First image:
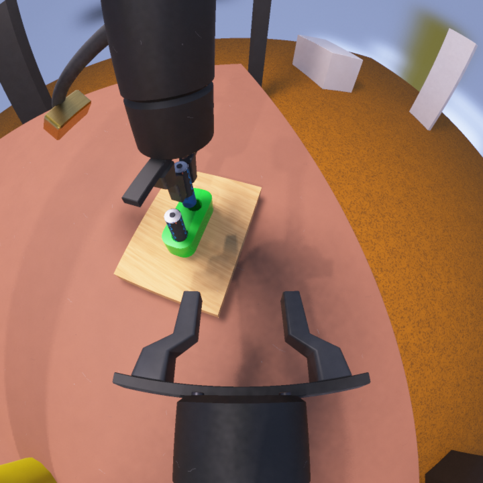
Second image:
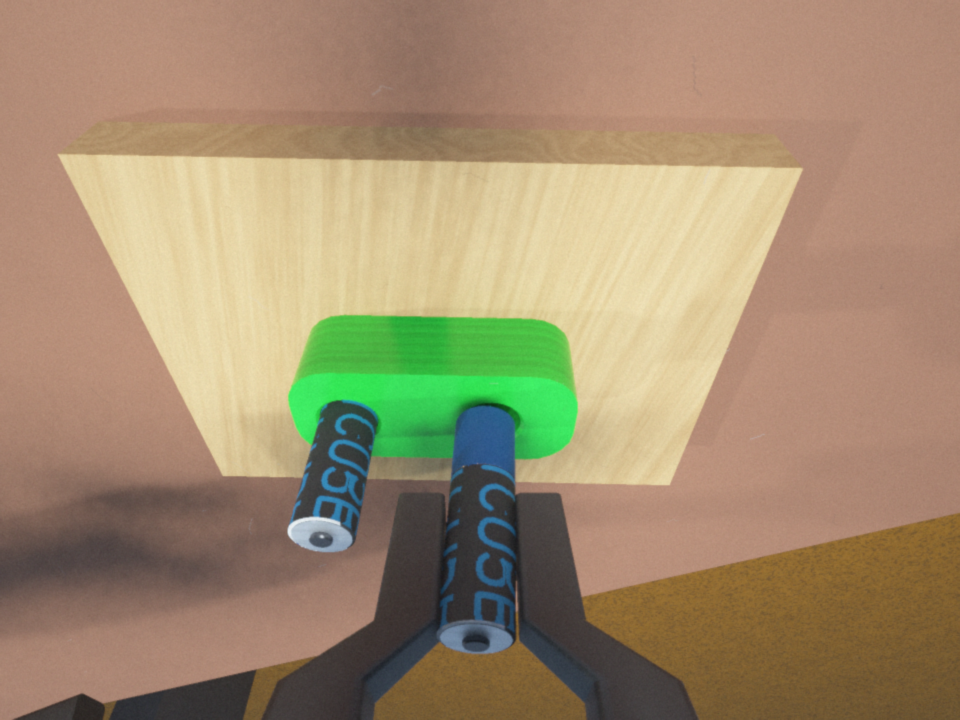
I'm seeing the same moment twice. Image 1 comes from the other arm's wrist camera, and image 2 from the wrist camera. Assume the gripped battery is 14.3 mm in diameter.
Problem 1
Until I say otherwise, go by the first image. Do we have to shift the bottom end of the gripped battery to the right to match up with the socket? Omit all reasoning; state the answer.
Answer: yes
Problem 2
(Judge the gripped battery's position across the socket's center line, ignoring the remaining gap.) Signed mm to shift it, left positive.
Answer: -4.6 mm
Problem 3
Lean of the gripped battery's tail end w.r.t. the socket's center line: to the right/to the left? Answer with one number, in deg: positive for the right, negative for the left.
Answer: -2
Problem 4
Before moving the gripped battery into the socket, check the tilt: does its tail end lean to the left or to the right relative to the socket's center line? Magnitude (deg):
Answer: 2 degrees left
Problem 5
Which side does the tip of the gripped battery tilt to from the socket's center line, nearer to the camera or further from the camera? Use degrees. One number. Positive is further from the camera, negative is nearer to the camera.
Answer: 0
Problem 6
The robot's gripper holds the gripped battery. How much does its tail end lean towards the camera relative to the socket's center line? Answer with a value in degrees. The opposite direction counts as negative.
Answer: 0
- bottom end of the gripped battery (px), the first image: (189, 202)
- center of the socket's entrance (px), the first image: (194, 204)
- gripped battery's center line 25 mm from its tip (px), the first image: (184, 186)
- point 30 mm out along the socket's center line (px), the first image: (190, 184)
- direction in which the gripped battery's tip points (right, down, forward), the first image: [-0.02, 0.44, 0.90]
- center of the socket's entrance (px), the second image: (491, 424)
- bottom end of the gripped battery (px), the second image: (485, 425)
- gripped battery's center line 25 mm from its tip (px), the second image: (481, 516)
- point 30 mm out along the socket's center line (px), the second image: (491, 533)
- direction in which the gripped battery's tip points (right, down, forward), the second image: [0.04, -0.68, 0.73]
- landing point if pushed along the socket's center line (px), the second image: (485, 412)
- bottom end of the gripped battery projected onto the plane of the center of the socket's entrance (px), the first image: (190, 204)
